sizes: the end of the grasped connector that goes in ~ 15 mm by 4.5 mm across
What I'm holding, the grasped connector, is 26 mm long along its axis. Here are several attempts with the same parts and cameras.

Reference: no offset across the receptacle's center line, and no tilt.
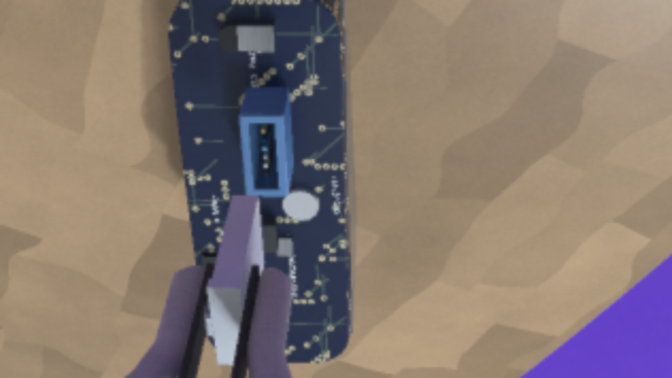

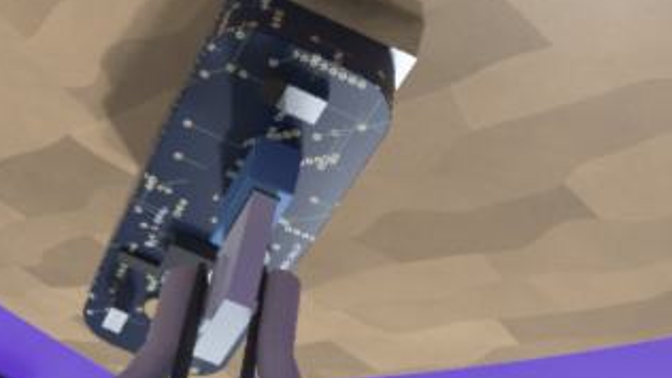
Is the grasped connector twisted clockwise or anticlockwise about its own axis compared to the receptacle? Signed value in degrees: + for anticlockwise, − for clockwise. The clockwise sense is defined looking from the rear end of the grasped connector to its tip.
0
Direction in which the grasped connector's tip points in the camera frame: [0.06, -0.50, 0.86]

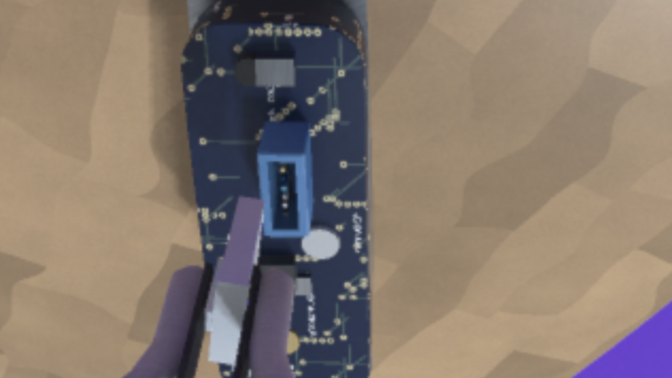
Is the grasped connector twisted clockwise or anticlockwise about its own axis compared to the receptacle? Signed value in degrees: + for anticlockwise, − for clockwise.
-10
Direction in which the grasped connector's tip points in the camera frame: [-0.01, -0.33, 0.94]

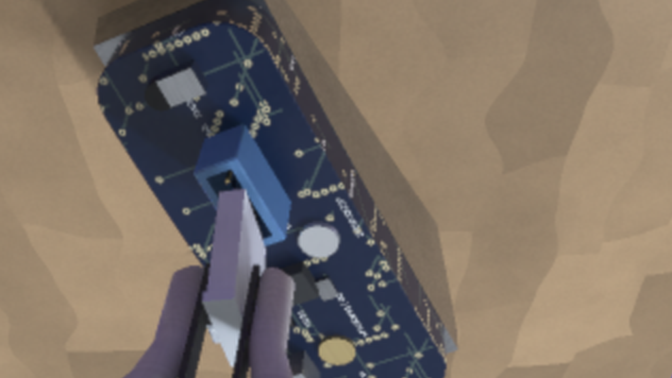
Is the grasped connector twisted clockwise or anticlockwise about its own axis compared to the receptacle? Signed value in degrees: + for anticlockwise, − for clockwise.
-15
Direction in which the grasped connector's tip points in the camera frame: [-0.05, -0.50, 0.86]

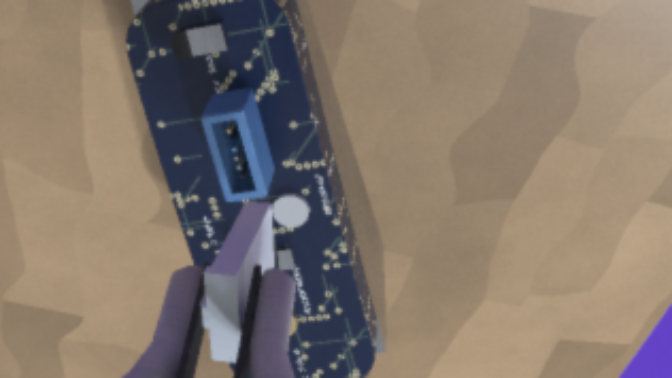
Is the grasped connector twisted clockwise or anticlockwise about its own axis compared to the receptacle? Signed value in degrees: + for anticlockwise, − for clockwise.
-12
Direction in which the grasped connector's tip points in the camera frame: [0.10, -0.25, 0.96]

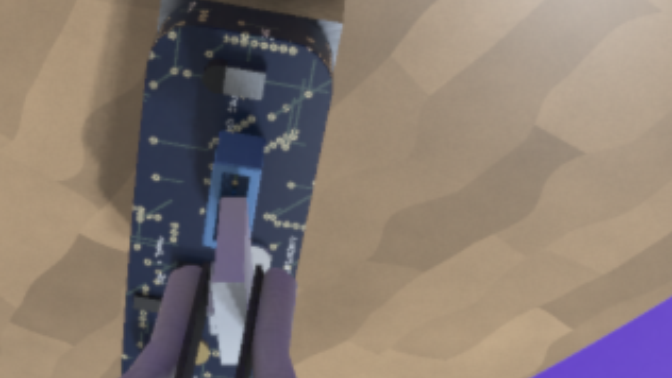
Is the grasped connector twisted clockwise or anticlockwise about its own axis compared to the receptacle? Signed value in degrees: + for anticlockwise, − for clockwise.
+12
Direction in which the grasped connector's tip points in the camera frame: [-0.11, -0.33, 0.94]

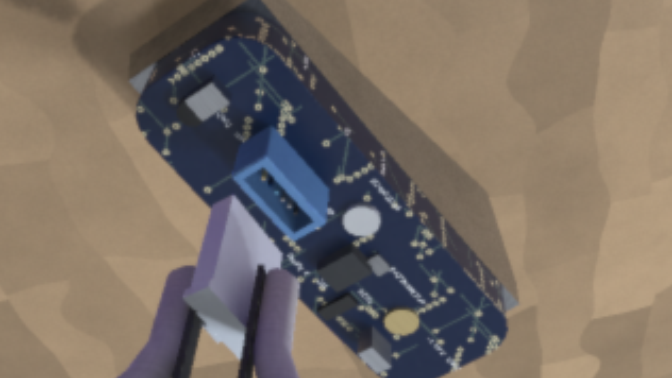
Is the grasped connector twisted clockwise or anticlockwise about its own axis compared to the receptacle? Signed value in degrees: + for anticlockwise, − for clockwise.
-5
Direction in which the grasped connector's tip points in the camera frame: [0.00, -0.38, 0.92]

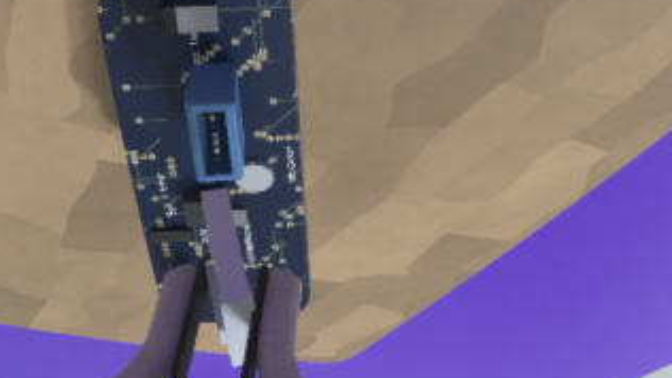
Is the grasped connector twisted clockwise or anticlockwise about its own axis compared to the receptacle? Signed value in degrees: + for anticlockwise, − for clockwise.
0
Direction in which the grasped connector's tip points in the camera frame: [-0.28, -0.52, 0.81]
